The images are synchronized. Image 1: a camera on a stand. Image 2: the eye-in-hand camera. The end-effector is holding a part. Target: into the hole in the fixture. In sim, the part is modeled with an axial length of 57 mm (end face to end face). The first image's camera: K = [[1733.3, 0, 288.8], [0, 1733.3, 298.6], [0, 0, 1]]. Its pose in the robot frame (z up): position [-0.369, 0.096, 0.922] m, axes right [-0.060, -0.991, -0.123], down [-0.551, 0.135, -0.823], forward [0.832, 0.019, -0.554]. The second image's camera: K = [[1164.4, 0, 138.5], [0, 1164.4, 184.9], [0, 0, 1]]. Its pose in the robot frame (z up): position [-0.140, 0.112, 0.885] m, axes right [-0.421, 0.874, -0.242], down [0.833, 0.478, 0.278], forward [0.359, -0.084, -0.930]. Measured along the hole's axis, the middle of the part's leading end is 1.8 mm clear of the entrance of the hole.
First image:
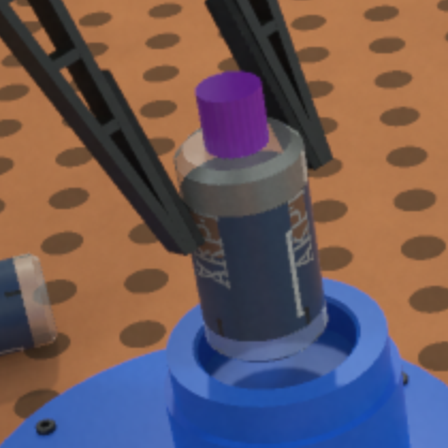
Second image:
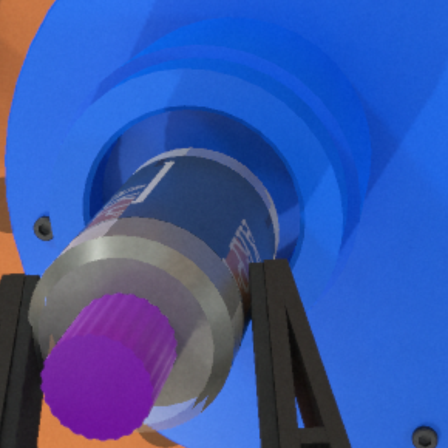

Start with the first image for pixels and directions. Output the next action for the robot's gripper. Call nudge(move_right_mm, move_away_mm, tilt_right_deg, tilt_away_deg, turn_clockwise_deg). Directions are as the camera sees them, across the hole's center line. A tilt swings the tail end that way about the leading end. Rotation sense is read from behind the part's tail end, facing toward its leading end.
nudge(1.6, 0.1, 0, 0, 0)
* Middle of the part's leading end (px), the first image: [267, 332]
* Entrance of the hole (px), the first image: [276, 338]
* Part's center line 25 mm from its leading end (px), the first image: [251, 229]
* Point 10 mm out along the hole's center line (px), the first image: [270, 298]
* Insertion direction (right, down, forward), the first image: [0.12, 0.82, 0.55]
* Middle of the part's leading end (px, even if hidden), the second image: [198, 224]
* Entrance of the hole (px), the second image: [191, 216]
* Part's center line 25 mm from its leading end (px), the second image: [162, 282]
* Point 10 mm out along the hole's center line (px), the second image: [177, 237]
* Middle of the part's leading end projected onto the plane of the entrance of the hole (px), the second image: [200, 220]
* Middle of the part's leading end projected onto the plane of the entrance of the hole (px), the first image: [268, 339]
